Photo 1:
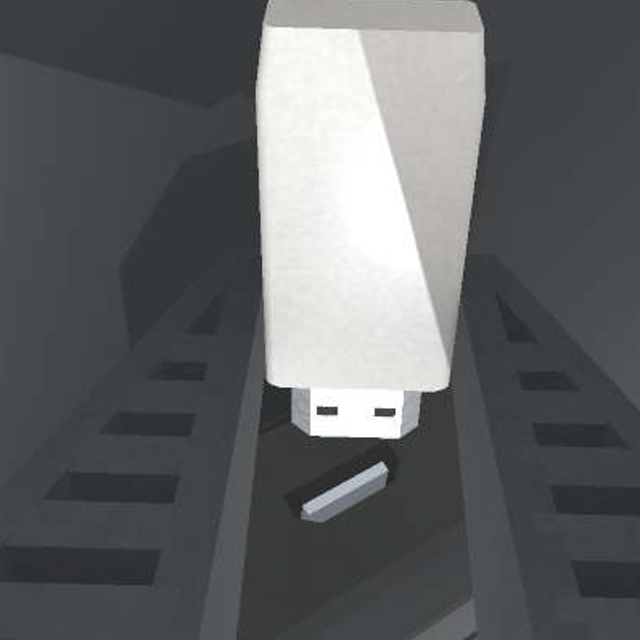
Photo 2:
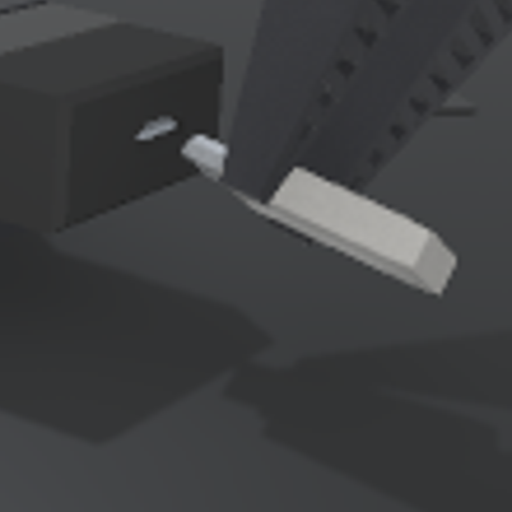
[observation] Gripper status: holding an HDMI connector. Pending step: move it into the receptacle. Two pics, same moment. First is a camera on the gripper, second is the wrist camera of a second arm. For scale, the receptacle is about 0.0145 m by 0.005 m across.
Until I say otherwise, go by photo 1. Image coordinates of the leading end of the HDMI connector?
[354, 422]
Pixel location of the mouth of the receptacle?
[347, 484]
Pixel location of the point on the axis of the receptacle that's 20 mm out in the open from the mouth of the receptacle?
[364, 384]
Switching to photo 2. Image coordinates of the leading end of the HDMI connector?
[202, 154]
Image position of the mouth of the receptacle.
[161, 131]
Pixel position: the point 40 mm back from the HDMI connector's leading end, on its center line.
[393, 244]
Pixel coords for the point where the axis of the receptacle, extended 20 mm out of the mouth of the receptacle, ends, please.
[256, 156]
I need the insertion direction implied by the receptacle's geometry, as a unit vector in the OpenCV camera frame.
[-0.87, -0.20, 0.45]
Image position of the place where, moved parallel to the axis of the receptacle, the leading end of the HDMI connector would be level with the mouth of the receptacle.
[157, 142]
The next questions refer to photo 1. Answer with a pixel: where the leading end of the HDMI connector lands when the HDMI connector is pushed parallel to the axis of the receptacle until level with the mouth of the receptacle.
[347, 467]
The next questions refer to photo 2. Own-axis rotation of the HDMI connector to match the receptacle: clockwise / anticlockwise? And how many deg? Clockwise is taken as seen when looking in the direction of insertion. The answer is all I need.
anticlockwise, 33.6°
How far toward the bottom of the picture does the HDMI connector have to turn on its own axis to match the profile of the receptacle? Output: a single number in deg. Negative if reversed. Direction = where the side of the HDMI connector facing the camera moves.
33.6
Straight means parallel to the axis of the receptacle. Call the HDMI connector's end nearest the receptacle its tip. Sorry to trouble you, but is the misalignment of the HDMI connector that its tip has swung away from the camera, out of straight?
No
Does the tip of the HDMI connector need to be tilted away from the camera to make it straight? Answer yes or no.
yes
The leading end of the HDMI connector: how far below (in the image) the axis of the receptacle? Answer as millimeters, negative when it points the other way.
2
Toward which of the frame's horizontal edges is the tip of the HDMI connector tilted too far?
Toward the top edge
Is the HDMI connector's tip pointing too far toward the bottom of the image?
No
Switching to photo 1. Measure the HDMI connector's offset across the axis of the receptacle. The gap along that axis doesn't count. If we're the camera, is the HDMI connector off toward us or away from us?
away from us
